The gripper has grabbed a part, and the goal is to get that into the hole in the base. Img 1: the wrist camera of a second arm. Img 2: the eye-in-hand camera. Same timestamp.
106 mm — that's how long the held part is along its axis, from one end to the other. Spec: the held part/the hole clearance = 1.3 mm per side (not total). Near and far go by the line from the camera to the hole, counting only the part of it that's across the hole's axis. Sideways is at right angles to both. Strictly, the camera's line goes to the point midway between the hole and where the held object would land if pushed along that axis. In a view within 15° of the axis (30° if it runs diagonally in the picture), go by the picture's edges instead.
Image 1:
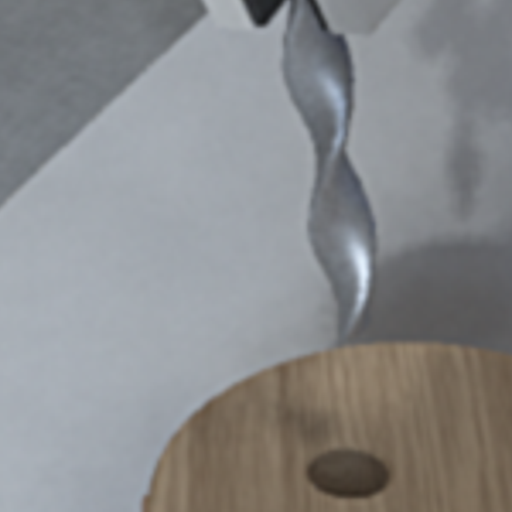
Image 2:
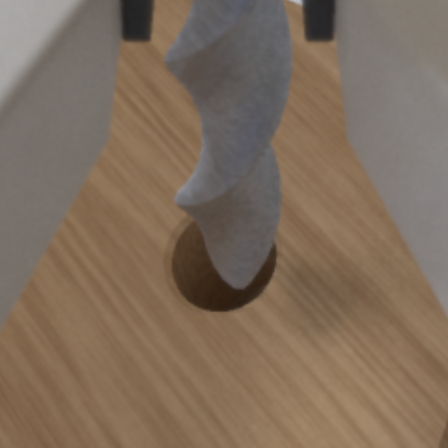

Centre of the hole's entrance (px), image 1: [348, 469]
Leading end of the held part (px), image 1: [355, 325]
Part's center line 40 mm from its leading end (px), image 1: [319, 78]
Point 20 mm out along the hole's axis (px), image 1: [357, 365]
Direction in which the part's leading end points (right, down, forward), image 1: [0.18, 0.87, 0.46]
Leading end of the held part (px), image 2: [228, 242]
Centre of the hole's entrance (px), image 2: [222, 256]
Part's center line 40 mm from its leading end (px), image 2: [228, 34]
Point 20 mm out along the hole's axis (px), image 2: [179, 183]
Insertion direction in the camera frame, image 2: [0.23, 0.60, 0.77]
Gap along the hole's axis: 21.0 mm
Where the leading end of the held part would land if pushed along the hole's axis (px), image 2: [269, 314]
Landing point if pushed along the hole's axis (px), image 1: [346, 433]

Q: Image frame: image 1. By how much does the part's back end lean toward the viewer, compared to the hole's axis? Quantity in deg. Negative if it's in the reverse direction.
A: -7

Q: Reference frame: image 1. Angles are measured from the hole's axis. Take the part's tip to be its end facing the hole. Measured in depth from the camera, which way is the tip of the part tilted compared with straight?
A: Toward the camera

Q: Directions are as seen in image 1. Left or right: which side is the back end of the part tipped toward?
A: Left

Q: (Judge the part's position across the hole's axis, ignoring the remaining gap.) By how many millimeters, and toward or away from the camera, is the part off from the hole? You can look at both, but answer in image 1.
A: 9.4 mm away from the camera.

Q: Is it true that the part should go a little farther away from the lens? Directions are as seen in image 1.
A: No

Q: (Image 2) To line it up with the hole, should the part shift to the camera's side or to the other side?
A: the other side

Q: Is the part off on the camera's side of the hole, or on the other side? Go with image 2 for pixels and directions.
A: the camera's side
